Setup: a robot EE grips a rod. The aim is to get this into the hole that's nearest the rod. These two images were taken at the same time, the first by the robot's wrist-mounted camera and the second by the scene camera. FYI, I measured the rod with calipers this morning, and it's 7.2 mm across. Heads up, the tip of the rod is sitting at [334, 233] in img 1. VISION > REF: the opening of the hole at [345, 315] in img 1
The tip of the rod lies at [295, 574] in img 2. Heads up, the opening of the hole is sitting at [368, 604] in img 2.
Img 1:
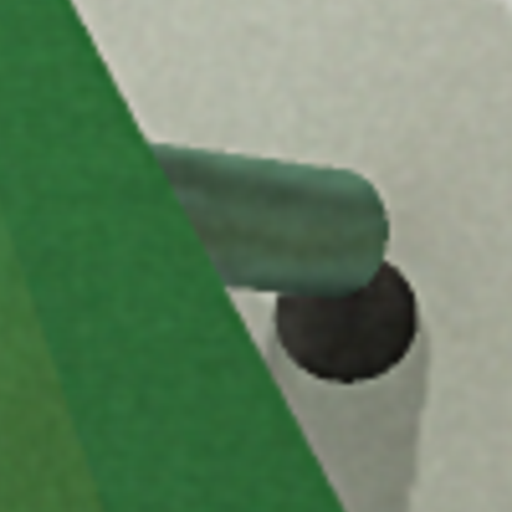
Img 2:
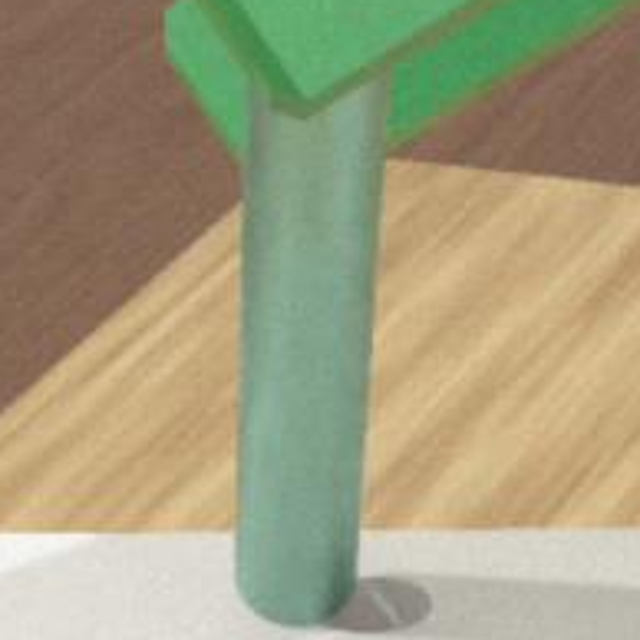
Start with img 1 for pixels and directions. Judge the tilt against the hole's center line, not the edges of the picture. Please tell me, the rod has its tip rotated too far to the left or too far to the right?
Too far to the right.

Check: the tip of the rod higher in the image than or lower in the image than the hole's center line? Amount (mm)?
Higher, 4.2 mm

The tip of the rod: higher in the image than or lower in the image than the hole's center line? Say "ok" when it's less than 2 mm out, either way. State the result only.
Higher
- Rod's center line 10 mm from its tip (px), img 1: [205, 217]
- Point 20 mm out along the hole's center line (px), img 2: [362, 283]
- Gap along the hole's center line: 2.1 mm
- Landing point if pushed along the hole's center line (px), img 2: [296, 606]
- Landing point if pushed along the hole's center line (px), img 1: [339, 241]
